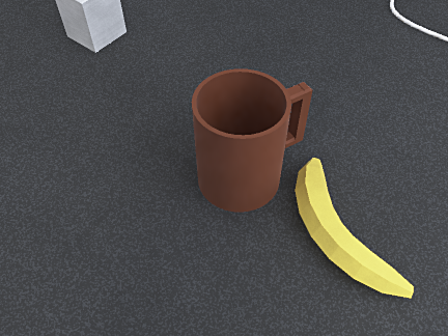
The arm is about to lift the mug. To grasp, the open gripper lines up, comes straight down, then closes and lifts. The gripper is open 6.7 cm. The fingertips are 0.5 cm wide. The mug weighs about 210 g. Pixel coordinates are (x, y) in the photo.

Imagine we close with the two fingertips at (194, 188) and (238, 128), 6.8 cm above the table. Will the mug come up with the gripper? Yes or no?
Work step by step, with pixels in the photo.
Way in: clear.
The fingers overlap it by 2.6 cm from their tips.
Width at the pads: 0.3 cm
Once gripped, the pads press on it head-on.
Weight: about 210 g
Center of mass: (246, 145), 4.1 cm horizontally from the middle of where it's gripped
The pads can hold that.
Answer: Yes
